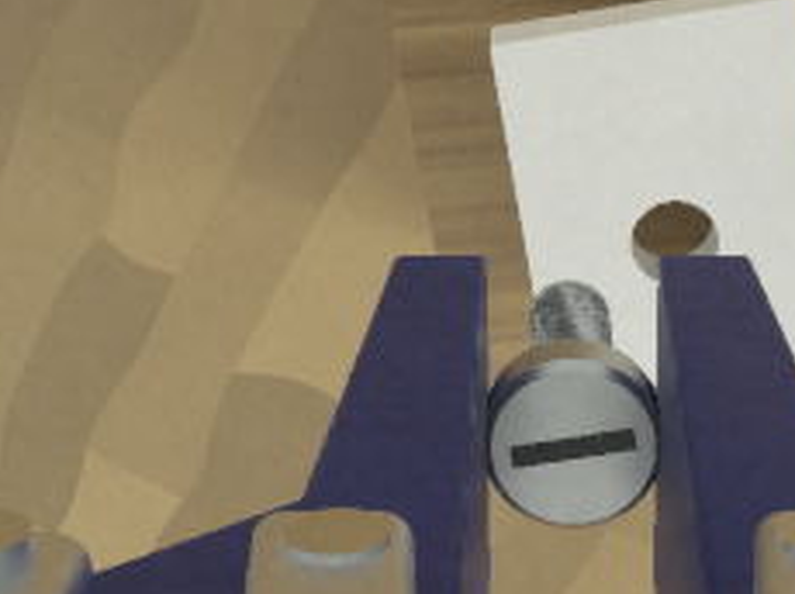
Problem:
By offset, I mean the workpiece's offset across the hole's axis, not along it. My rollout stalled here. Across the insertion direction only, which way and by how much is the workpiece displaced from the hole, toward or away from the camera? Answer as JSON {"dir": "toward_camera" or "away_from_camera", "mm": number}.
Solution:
{"dir": "toward_camera", "mm": 3}
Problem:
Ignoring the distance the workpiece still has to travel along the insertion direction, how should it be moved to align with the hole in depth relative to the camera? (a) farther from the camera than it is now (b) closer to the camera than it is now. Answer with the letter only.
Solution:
a
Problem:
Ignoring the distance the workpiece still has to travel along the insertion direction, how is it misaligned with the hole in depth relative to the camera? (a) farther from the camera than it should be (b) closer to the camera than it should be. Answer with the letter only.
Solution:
b
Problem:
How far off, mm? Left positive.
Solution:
9 mm
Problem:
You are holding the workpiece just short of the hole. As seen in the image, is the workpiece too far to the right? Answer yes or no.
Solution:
No
